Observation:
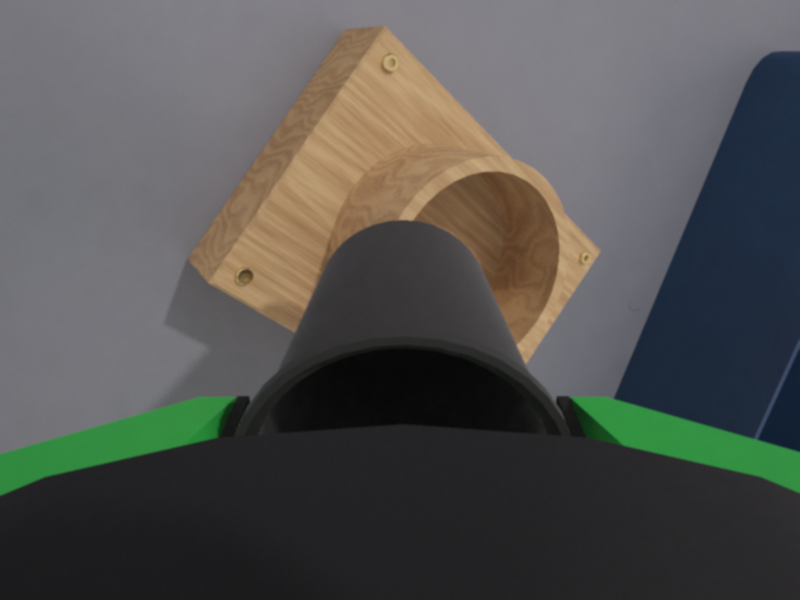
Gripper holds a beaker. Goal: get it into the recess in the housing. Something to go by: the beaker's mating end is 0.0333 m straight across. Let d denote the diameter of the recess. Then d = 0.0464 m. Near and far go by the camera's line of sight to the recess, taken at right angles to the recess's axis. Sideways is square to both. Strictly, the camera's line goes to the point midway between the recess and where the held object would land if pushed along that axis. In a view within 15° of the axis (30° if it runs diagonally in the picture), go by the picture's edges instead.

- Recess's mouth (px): (481, 274)
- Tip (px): (402, 301)
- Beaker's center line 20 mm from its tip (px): (402, 350)
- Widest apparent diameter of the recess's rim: 206 px
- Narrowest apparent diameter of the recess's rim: 157 px
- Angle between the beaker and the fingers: 0°
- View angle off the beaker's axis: 25°
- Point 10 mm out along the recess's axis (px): (509, 287)
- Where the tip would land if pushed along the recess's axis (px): (382, 288)
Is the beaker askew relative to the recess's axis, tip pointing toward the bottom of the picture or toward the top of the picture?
Up
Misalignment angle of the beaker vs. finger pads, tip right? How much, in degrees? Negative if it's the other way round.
0
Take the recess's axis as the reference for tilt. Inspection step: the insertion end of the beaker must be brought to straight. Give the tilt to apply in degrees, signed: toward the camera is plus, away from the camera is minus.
24°
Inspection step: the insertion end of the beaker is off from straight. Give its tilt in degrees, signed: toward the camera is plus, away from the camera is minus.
-24°
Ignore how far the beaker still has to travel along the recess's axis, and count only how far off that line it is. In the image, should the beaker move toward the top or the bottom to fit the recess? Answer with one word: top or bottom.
top
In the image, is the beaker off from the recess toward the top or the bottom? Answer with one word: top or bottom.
bottom
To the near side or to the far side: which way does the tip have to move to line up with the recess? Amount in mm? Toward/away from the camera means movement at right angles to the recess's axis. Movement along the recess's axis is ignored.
21.7 mm to the far side
